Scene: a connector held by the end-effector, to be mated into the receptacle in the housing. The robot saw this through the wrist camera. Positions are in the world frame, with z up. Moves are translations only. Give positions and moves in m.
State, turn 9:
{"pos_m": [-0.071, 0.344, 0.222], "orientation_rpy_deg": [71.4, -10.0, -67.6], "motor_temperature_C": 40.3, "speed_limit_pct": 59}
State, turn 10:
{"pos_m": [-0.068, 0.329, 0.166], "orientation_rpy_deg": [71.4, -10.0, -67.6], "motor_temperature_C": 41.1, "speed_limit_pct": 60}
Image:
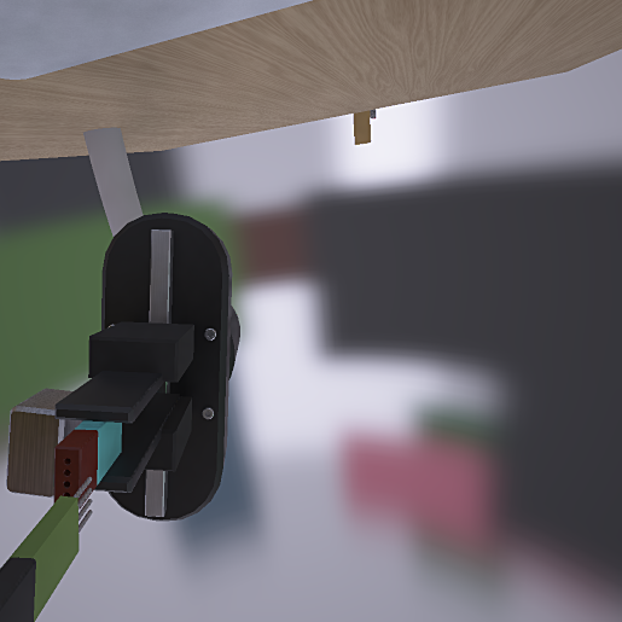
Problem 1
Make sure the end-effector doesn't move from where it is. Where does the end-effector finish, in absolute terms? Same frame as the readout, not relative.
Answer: [-0.068, 0.329, 0.166]
